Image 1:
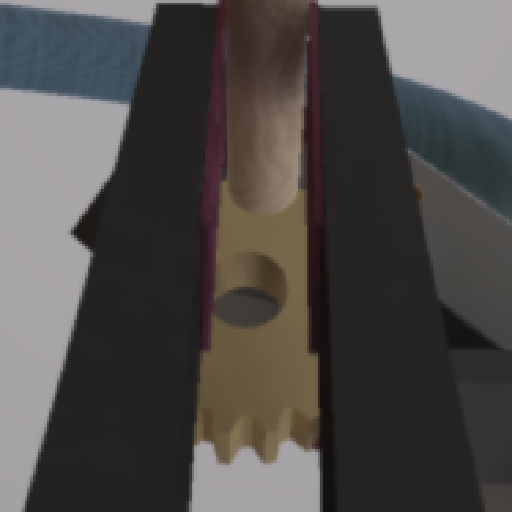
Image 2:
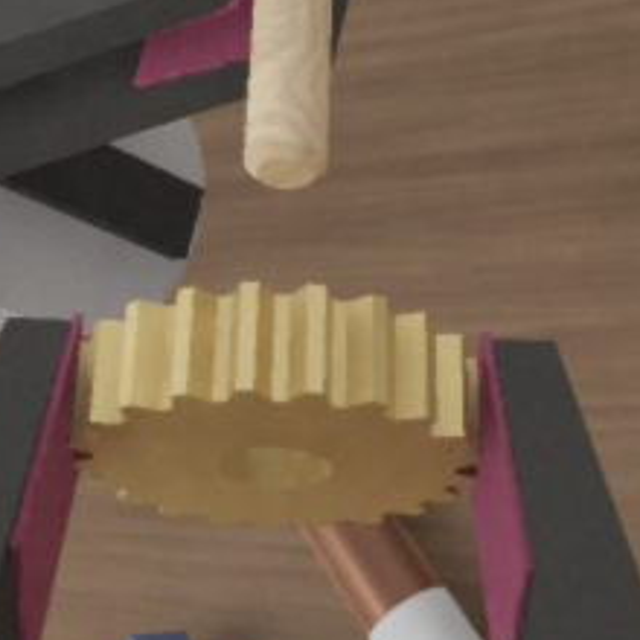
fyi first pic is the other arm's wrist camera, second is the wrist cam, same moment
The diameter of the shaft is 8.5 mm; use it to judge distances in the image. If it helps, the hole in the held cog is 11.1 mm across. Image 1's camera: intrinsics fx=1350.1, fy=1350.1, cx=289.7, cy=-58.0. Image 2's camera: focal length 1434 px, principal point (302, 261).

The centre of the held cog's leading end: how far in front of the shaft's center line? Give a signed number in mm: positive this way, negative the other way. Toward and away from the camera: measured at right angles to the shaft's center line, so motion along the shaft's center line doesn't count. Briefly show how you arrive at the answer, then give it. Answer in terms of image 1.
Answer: Image 1: leading end at (246, 288), shaft at (263, 190)
Image 2: leading end at (278, 371), shaft at (285, 174)
Let g be the gap along the axis, d the offset away from image 1's camera, and s the offset to the right in image 1
s ≈ -1.9 mm
In image 1 it looks 12.7 mm out along the axis: 0.54 g - 0.84 d - 0.01 s = 12.7
In image 2 it looks 19.1 mm out along the axis: 0.86 g - 0.38 d - 0.34 s = 19.1
Solving: g = 20.7 mm, d = -1.8 mm
=> 1.8

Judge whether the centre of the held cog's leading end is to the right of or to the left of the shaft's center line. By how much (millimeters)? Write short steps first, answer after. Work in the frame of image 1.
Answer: Leading end at (246, 288), shaft at (263, 190)
Gap along the axis ≈ 20.7 mm
Pushed straight on, it lands at (246, 203)
Its miss has a component of 16.2 px to the left
Scale that way ≈ 8.32 px/mm
Offset = 16.2 / 8.32 = 1.9 mm
=> left, 1.9 mm

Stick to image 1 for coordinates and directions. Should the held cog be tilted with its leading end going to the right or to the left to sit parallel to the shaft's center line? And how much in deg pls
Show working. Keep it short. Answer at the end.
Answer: Leading end at (246, 288)
10 mm back along its center line: (245, 324)
If it were straight, that would be at (245, 325)
The difference has a component of 0.4 px to the left
At about 7.33 px/mm, that's 0.4 / 7.33 = 0.1 mm
Its rear end leans asin(0.1 / 10) = 1° that way, so its leading end points to the right
=> left, 1°
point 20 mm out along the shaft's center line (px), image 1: (261, 273)
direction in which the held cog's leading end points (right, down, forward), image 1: [0.03, -0.68, -0.73]
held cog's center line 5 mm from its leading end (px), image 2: (276, 419)
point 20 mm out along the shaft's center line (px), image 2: (276, 353)
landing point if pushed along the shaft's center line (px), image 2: (286, 187)

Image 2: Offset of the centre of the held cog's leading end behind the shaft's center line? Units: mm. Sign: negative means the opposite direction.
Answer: 2.7

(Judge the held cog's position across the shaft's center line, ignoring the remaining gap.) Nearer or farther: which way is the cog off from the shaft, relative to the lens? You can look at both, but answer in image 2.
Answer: Farther
